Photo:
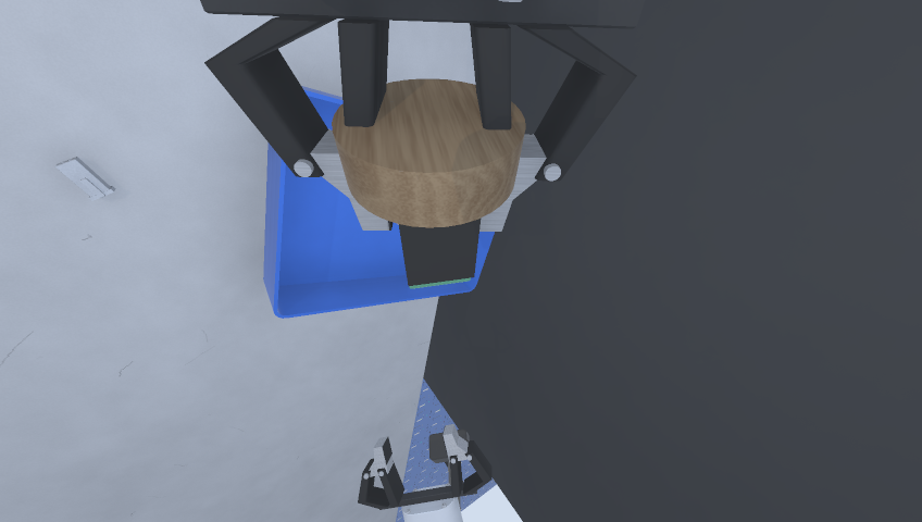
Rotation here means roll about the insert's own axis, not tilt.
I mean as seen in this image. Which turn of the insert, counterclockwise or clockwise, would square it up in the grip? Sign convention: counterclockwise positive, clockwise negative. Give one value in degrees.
-10
